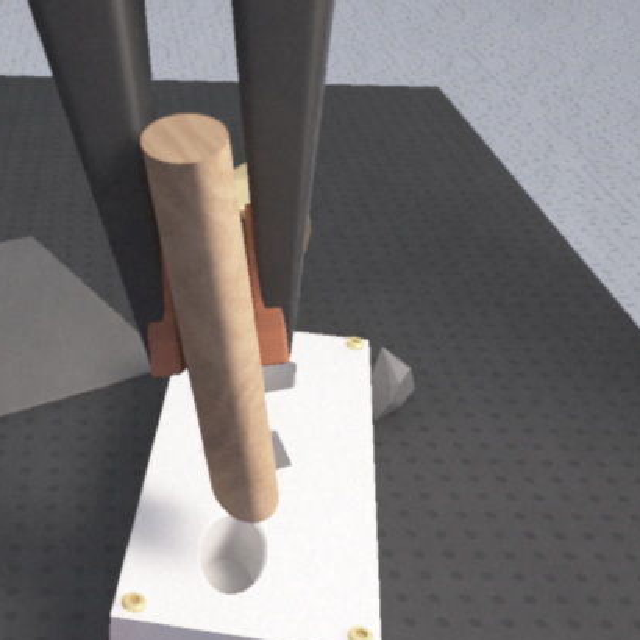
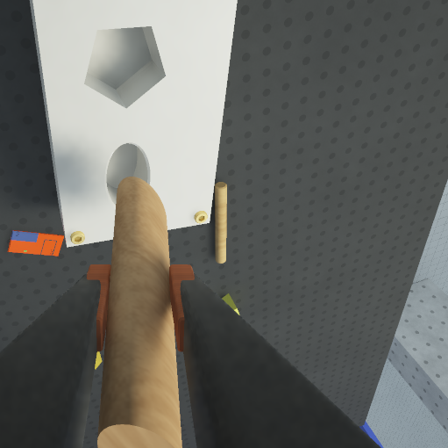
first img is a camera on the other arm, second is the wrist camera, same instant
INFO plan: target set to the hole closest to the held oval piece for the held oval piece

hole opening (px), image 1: (232,550)
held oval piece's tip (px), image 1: (243,486)
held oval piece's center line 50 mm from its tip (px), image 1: (215,324)
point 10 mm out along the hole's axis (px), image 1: (236,524)
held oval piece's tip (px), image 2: (142,210)
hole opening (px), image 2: (127,179)
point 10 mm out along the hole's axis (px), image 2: (133,192)
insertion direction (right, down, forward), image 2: [-0.26, -0.60, 0.76]
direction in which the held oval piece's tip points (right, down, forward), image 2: [0.00, -0.63, 0.78]
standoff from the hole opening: 23.8 mm
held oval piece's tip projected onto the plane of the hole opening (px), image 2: (128,178)
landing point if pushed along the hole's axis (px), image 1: (233,549)
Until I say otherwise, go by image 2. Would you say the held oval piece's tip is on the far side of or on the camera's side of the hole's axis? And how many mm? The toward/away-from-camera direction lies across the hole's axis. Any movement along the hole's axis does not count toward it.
camera's side, 0.5 mm
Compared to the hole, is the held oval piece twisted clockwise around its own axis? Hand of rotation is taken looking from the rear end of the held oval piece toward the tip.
no
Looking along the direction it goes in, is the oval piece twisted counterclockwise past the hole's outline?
Yes.
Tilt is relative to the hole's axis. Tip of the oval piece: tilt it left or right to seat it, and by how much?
Left by 14°
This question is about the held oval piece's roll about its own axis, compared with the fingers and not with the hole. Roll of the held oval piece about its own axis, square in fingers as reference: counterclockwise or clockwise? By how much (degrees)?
counterclockwise, 20 degrees
